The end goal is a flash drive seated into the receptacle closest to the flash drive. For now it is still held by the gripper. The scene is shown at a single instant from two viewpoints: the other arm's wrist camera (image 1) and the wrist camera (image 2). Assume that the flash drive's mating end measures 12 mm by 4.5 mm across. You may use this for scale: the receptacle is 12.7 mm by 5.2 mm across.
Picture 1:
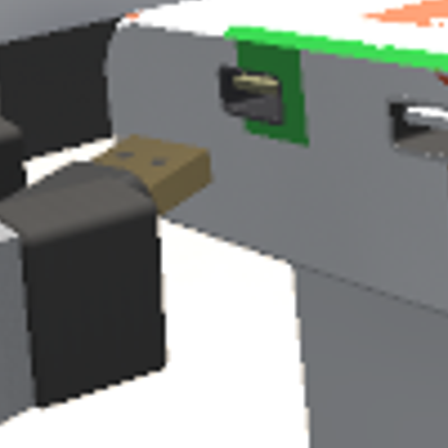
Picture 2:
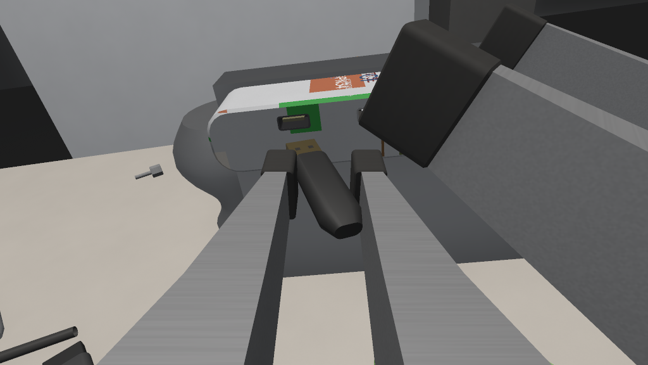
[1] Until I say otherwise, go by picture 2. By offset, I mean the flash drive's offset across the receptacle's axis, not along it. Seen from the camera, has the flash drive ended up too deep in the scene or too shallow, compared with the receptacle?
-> Too deep
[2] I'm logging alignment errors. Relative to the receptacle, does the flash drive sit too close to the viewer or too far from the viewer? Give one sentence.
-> It sits too far from the viewer.
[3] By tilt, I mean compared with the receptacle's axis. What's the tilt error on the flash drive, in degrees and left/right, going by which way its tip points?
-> 20° left
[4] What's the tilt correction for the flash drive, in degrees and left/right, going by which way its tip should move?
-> 20° right
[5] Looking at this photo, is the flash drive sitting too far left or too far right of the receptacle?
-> It's sitting too far right.
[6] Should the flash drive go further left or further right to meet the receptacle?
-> left
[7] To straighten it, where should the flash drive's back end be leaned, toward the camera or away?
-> It should be leaned toward the camera.
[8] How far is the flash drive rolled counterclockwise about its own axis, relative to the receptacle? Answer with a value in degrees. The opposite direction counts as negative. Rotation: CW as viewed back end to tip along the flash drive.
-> -6
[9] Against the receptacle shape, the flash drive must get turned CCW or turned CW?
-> CCW
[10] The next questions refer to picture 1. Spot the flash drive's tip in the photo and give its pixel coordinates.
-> [172, 157]
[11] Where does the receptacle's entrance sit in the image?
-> [250, 95]
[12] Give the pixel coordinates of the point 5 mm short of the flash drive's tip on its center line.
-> [147, 173]
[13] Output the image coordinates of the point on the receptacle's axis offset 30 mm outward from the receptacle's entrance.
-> [42, 146]
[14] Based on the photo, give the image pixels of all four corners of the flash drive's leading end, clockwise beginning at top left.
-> [132, 133], [210, 148], [214, 182], [136, 166]
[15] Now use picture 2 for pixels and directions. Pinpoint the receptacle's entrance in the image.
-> [293, 122]
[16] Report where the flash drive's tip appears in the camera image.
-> [300, 145]
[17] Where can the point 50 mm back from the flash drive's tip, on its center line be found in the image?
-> [347, 228]
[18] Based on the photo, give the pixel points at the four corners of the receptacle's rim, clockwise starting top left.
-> [278, 118], [307, 115], [309, 126], [280, 129]
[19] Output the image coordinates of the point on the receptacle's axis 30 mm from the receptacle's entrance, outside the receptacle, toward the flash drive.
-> [287, 154]
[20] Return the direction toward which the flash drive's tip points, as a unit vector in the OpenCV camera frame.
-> [-0.33, -0.58, 0.75]
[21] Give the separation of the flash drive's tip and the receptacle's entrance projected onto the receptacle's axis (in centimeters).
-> 1.42 cm
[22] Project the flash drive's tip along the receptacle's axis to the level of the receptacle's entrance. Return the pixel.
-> [302, 131]
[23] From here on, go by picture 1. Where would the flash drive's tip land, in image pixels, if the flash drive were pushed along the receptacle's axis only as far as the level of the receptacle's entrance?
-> [267, 132]
